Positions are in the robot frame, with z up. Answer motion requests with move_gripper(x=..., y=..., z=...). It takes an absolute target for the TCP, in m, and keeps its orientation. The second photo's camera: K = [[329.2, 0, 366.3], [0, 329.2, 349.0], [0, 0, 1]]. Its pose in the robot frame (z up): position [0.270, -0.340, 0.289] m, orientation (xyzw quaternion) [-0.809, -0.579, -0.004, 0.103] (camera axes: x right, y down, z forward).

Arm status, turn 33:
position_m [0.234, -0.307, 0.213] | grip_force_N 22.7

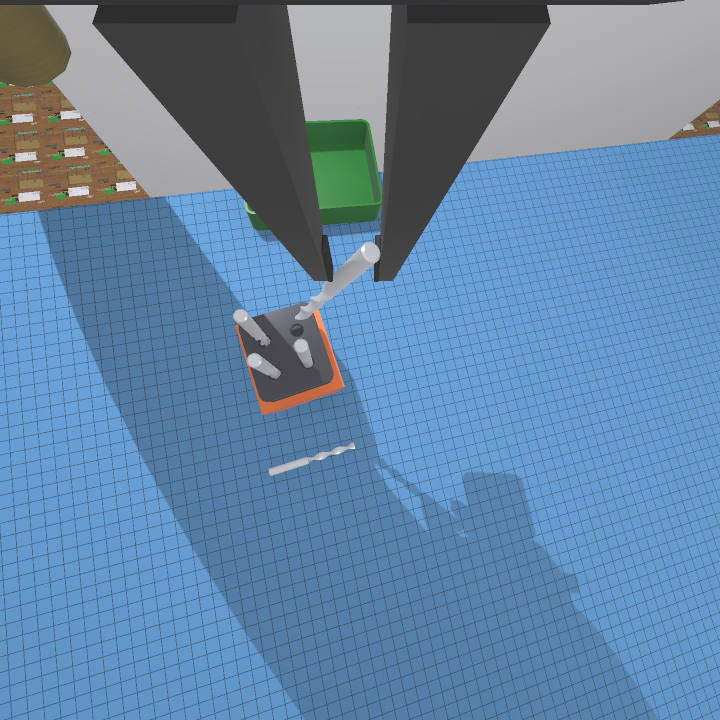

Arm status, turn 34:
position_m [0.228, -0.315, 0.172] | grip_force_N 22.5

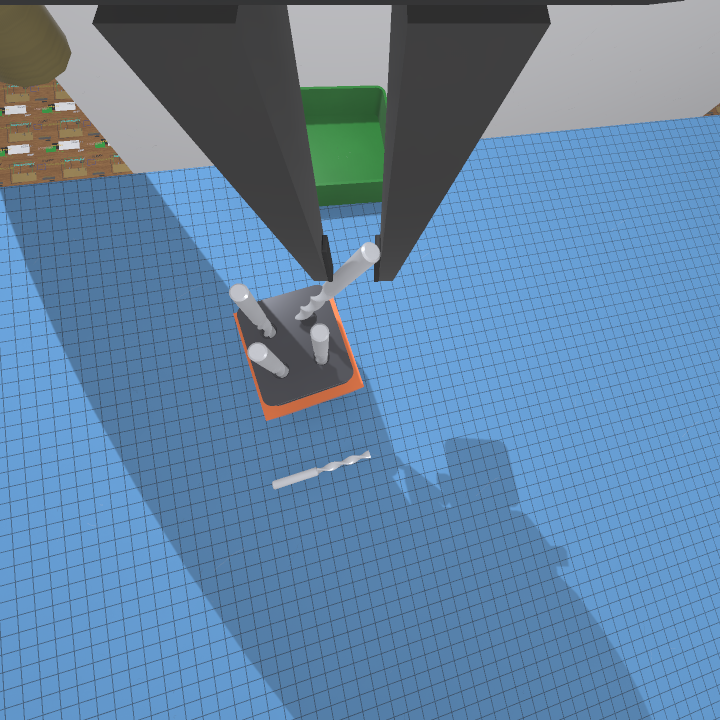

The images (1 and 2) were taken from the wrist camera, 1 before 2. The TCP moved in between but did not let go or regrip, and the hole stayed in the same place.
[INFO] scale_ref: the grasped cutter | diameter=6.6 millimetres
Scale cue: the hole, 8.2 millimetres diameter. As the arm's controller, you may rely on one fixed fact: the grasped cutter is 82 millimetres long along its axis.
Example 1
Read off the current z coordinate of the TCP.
0.172 m

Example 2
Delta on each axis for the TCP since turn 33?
[-0.006, -0.008, -0.041]

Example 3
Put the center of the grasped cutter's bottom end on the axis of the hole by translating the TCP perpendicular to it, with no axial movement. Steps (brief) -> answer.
Now at [0.228, -0.315, 0.172]
Move by [0.001, 0.004, 0.000]
x: 0.228 + 0.001 = 0.229
y: -0.315 + 0.004 = -0.311
z: 0.172 + 0.000 = 0.172
Final answer: move_gripper(x=0.229, y=-0.311, z=0.172)

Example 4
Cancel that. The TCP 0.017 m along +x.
move_gripper(x=0.245, y=-0.315, z=0.172)
